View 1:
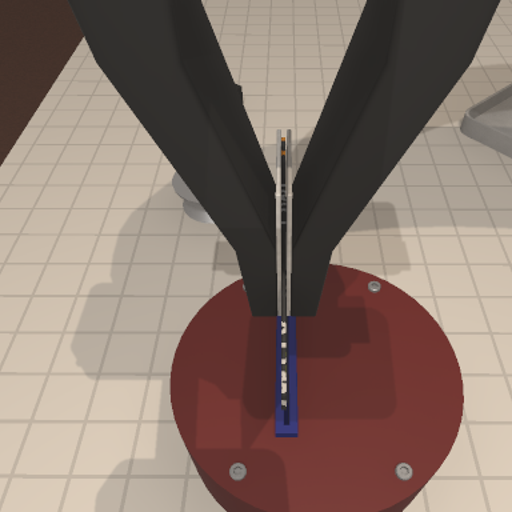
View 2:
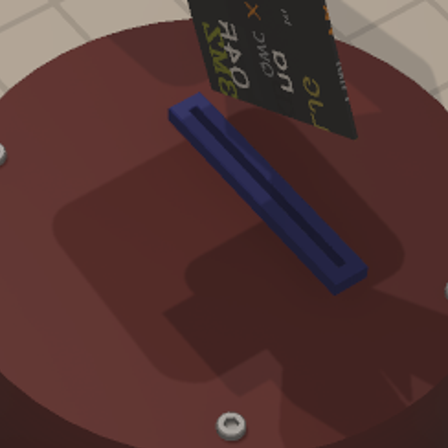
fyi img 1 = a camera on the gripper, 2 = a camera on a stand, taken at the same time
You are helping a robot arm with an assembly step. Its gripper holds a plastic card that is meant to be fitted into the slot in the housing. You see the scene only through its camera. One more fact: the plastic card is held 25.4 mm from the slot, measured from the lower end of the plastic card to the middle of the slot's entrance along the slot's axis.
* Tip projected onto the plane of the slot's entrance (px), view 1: [285, 357]

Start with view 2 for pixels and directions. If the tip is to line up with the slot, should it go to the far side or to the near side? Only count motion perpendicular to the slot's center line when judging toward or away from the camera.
Far side
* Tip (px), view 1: [286, 322]
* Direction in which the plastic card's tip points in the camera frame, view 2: [0.28, 0.80, 0.54]

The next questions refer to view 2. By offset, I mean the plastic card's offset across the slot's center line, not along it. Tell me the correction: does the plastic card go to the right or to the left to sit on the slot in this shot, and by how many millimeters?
To the left, 2 millimeters
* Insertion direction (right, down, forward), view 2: [0.00, 0.51, 0.86]
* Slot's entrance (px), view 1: [286, 363]
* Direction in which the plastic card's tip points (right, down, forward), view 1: [0.01, 0.13, 0.99]
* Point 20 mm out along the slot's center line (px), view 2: [271, 122]

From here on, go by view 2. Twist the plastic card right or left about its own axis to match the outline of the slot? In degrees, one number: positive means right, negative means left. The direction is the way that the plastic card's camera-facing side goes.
0

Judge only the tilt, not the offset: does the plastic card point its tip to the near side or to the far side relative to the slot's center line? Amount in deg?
24 degrees to the near side
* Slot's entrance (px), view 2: [265, 184]
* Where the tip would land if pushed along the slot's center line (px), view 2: [274, 192]
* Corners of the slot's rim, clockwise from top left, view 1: [283, 312], [288, 312], [289, 424], [283, 424]
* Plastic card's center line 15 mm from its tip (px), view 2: [264, 48]
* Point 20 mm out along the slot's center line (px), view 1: [286, 336]
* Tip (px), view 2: [281, 113]

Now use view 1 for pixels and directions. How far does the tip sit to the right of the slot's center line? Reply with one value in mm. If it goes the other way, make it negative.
0
